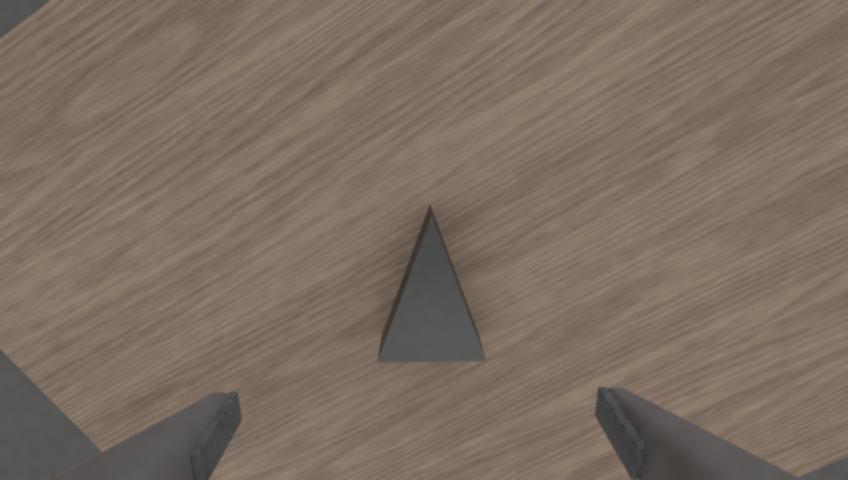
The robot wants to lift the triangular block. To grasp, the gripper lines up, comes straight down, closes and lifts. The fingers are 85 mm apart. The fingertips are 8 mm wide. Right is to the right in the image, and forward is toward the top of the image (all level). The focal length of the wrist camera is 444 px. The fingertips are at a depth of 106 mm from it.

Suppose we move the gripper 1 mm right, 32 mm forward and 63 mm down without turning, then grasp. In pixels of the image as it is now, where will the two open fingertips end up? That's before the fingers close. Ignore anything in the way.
[301, 213] and [540, 211]

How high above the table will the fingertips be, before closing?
10 mm

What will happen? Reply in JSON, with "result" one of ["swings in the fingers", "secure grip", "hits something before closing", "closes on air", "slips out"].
{"result": "secure grip"}

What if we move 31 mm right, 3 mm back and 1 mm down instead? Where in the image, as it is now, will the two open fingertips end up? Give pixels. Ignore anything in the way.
[370, 410] and [715, 405]

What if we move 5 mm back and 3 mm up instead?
[238, 432] and [598, 427]

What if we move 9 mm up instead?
[225, 431] and [611, 426]

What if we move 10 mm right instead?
[284, 404] and [638, 400]

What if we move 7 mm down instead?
[251, 387] and [585, 383]

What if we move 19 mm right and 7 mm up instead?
[316, 424] and [692, 419]

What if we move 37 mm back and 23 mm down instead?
[283, 457] and [554, 453]

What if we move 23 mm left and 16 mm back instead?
[156, 460] and [498, 455]
